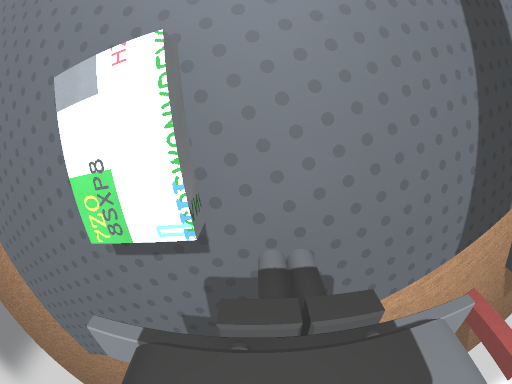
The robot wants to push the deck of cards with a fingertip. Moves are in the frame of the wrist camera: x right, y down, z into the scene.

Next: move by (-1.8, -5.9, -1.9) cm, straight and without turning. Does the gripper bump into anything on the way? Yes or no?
No

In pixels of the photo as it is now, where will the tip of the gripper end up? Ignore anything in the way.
(244, 113)

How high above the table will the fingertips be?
1.0 cm
